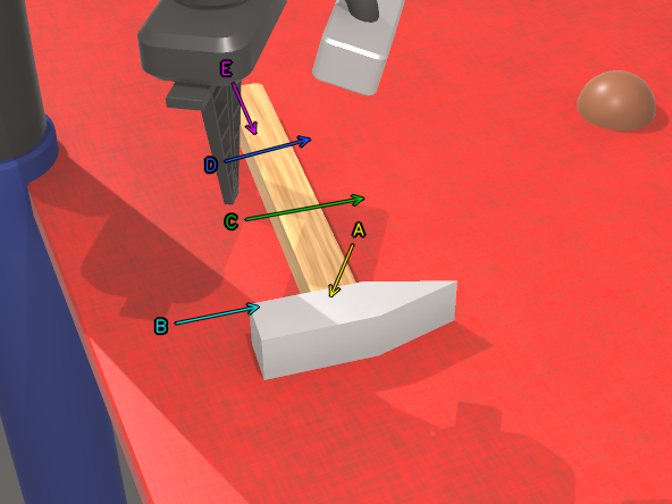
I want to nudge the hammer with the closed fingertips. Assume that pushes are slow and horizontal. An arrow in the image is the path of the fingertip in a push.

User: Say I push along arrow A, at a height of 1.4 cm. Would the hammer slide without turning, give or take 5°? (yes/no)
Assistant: no
